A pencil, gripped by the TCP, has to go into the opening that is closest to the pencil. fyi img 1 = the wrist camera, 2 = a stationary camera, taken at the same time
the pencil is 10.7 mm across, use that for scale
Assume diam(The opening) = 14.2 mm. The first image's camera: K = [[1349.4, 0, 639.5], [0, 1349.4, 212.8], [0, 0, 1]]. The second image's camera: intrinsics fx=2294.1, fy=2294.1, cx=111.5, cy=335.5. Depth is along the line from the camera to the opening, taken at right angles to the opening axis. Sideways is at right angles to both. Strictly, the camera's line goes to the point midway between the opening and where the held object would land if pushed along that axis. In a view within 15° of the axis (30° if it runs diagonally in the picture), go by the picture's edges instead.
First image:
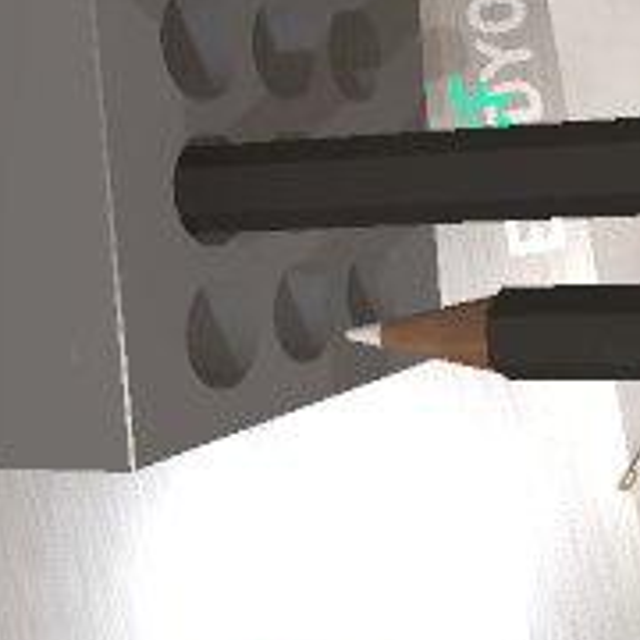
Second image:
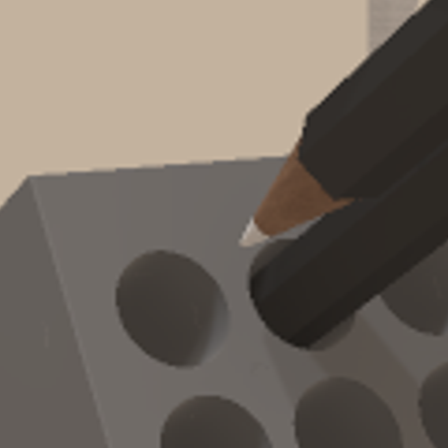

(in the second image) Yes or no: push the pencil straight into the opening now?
Yes. It's lined up and straight, so guide it straight in.
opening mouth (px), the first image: (223,332)
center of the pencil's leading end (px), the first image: (348,334)
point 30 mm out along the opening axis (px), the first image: (441,329)
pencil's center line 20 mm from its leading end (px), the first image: (502,333)
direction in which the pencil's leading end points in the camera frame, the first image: [-0.94, 0.04, 0.34]
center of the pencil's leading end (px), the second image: (244,242)
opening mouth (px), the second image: (173,308)
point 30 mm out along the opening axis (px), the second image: (306,191)
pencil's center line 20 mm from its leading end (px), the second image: (340,157)
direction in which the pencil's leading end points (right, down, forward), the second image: [-0.42, 0.38, 0.82]
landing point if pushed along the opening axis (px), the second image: (170,308)
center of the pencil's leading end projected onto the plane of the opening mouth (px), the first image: (224,335)
